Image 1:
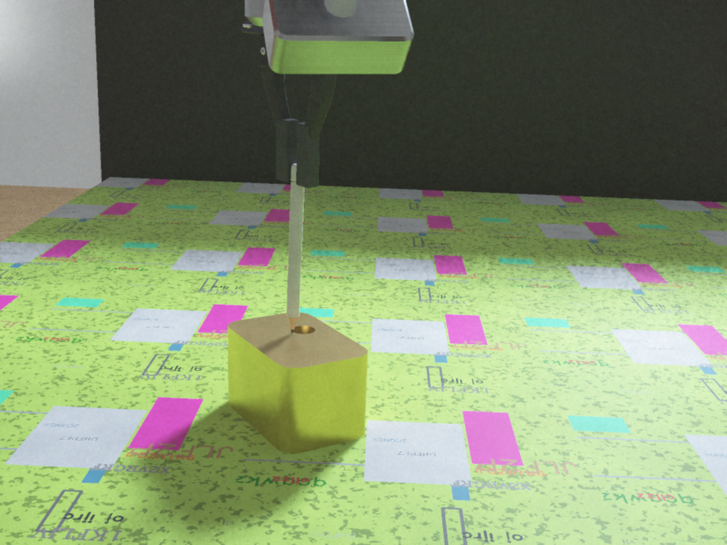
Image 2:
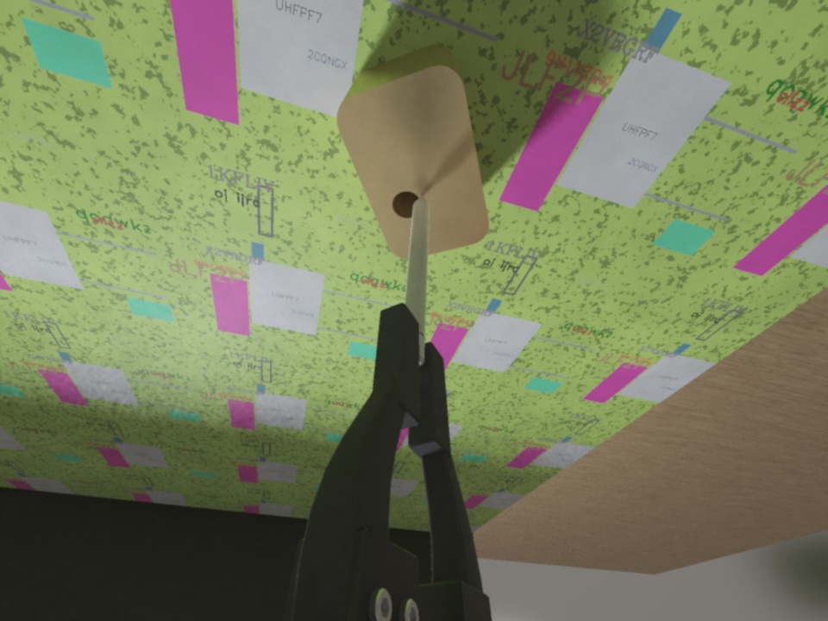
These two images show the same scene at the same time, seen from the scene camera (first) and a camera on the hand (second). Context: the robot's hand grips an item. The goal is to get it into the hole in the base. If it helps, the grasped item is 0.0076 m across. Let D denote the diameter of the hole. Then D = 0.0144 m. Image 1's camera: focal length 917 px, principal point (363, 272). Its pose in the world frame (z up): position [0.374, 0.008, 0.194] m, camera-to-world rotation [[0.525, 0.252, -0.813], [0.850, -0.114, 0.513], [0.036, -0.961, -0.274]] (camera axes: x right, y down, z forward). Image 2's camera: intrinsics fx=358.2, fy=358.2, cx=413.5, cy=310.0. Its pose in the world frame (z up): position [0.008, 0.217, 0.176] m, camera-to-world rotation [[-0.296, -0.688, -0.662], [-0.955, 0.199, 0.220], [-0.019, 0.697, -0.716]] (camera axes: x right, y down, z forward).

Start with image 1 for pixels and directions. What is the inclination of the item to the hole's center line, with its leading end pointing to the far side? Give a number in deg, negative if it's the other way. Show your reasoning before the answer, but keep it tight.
If it were straight, the item would be seen about 70° from end-on
It's seen about 73° from end-on
Its rear end leans 73 - 70 = 3° to the far side, so its leading end points to the near side
=> -3
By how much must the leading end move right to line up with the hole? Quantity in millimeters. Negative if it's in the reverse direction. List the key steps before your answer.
Leading end at (292, 333), hole at (303, 329)
Gap along the axis ≈ 0.2 mm
Pushed straight in, it lands at (292, 333)
Its miss has a component of 11.0 px left
Scale that way ≈ 1.73 px/mm
Offset = 11.0 / 1.73 = 6.4 mm
=> +6.4
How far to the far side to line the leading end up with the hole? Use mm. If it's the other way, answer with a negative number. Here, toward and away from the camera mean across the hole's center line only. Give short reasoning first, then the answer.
Image 1: leading end at (292, 333), hole at (303, 329)
Image 2: leading end at (422, 194), hole at (406, 205)
Let g be the gap along the axis, d the offset away from image 1's camera, and s the offset to the right in image 1
s ≈ -6.4 mm
In image 1 it looks -2.1 mm out along the axis: 0.94 g + 0.34 d = -2.1
In image 2 it looks -5.3 mm out along the axis: 0.47 g + 0.88 d - 0.1 s = -5.3
Solving: g = 0.3 mm, d = -6.9 mm
=> +6.9
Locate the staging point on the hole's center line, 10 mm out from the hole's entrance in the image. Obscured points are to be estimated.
(303, 313)
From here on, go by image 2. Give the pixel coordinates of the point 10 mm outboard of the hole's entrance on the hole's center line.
(406, 215)
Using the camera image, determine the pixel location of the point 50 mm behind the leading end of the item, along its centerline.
(417, 261)
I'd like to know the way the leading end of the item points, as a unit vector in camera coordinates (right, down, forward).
[0.05, -0.73, 0.68]
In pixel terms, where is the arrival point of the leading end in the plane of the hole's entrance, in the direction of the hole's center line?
(422, 194)
